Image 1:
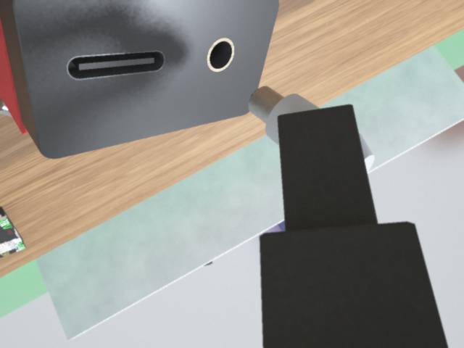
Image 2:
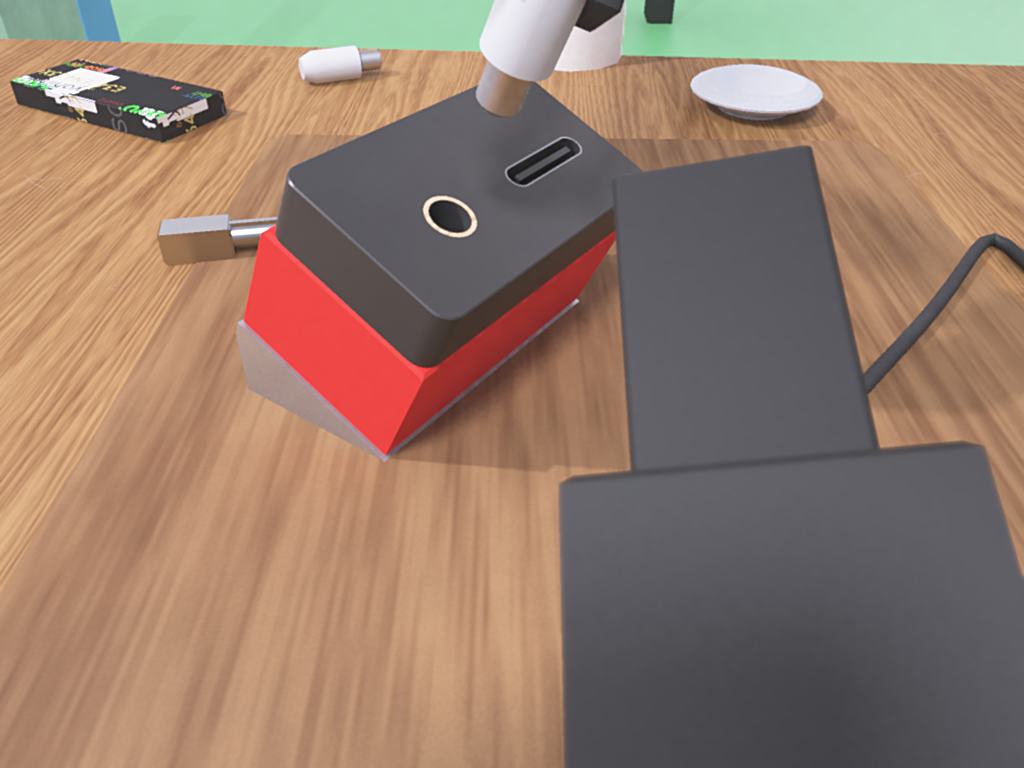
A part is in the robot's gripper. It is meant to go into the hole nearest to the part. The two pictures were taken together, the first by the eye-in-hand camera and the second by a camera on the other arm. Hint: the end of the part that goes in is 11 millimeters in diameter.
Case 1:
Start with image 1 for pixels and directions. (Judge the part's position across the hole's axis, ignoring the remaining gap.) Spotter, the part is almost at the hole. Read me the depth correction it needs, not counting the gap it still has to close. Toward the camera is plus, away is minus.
-3.6 mm
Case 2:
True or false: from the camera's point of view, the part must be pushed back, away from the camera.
True
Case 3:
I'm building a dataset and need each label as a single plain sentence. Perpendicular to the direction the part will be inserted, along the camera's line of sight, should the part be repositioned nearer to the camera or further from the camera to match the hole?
It should be repositioned further from the camera.
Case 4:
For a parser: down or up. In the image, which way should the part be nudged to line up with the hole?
up
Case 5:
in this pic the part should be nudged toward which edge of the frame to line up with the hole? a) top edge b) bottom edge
a
